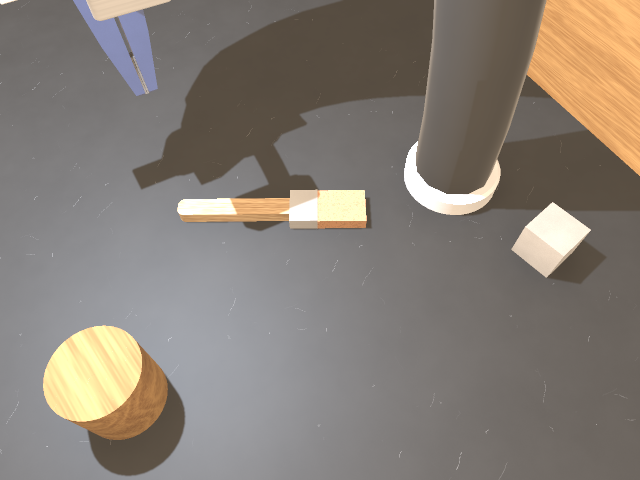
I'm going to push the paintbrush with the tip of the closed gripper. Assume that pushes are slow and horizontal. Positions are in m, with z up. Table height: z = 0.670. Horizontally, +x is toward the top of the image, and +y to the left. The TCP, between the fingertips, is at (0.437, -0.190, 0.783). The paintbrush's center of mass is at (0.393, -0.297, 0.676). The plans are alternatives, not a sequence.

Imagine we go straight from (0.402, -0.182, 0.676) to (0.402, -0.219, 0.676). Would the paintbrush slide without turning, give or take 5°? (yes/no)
yes

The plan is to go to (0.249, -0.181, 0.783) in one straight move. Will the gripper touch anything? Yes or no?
No

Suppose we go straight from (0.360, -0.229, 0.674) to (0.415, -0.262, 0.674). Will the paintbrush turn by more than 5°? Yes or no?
Yes

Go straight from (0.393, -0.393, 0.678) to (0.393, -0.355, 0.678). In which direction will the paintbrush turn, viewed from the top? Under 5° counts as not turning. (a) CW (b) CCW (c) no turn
c

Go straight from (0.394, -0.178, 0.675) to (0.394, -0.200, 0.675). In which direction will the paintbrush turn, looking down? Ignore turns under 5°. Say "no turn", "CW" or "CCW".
no turn

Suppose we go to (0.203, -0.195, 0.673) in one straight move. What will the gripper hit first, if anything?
The cylinder
